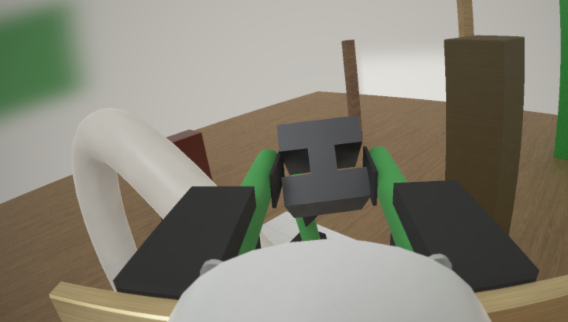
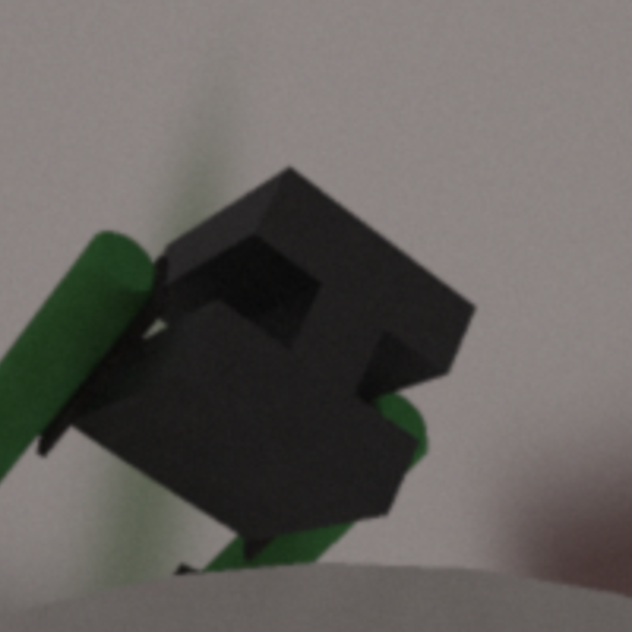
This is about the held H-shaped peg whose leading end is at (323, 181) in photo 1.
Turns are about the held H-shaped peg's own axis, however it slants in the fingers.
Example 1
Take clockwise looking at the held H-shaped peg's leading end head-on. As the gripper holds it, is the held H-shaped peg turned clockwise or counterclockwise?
Clockwise
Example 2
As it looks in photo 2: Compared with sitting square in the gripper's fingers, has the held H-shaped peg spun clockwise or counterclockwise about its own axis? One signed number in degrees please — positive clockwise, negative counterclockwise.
6
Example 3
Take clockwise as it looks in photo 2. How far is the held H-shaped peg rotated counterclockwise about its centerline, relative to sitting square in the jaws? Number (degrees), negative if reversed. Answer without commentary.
-6
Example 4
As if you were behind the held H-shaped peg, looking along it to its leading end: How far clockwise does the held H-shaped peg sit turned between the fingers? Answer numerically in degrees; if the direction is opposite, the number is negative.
-6
